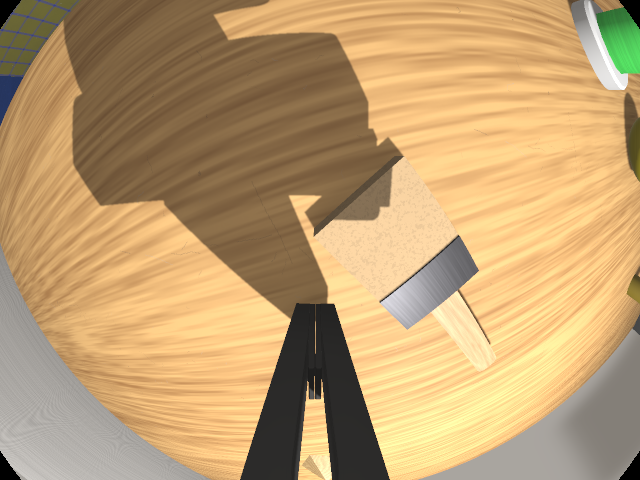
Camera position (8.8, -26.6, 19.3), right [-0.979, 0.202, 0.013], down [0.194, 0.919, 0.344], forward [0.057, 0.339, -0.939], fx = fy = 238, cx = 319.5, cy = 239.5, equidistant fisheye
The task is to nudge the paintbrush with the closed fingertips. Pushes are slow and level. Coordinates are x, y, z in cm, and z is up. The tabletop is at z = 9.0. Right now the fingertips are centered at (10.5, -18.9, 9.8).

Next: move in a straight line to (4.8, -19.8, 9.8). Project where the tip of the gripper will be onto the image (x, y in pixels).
(423, 284)

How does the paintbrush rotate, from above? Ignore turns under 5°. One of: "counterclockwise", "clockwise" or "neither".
clockwise
